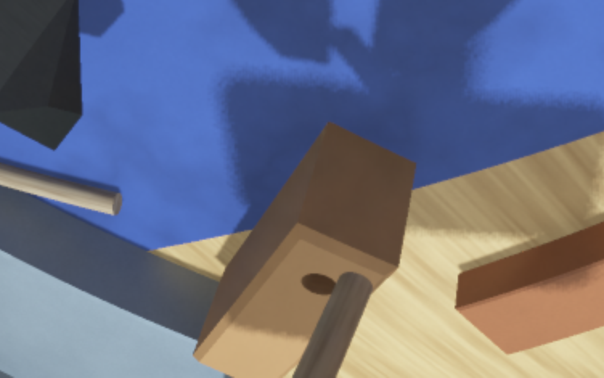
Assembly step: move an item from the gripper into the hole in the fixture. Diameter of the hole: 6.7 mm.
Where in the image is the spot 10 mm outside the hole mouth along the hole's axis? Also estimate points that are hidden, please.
(307,328)
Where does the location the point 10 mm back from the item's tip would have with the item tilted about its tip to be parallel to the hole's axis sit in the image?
(343,336)
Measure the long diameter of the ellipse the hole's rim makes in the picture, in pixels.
37
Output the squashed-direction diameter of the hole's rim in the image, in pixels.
20
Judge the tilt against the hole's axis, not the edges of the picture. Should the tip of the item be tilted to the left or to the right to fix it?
The tip should be tilted to the left.
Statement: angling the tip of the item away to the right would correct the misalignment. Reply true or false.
false
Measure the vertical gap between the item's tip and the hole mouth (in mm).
12
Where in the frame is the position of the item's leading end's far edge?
(352,294)
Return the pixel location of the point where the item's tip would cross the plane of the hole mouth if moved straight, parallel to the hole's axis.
(368,228)
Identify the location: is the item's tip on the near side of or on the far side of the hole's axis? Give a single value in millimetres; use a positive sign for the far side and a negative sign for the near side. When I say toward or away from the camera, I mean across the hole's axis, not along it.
-20
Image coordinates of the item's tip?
(355,284)
